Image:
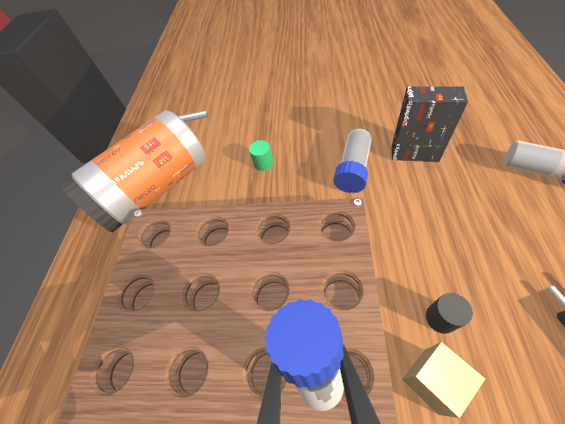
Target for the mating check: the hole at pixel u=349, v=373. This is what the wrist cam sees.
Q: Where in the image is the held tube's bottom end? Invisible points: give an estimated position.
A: (321, 384)

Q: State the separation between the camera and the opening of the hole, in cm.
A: 20.6 cm

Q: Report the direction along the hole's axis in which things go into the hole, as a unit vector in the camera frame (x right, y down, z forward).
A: [0.12, 0.54, 0.84]

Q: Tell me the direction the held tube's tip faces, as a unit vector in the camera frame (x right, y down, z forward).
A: [0.20, 0.72, 0.66]

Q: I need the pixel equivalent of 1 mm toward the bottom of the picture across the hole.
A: 1.9

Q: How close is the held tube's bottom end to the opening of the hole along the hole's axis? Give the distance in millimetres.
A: Can't tell exactly when looking along the axis: roughly 7 to 29 mm. A look from the side would help.

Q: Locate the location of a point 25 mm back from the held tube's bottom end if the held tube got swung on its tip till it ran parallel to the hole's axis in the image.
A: (320, 382)

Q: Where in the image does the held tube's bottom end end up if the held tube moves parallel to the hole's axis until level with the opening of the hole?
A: (321, 385)

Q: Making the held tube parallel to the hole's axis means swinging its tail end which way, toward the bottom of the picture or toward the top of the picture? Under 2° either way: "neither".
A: down

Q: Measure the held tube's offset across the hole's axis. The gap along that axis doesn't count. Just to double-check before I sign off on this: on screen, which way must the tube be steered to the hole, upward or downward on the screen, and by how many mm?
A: Upward, 6.2 mm

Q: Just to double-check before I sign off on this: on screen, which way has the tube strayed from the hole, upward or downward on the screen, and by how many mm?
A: Downward, 6.2 mm

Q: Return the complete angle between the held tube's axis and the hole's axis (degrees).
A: 15
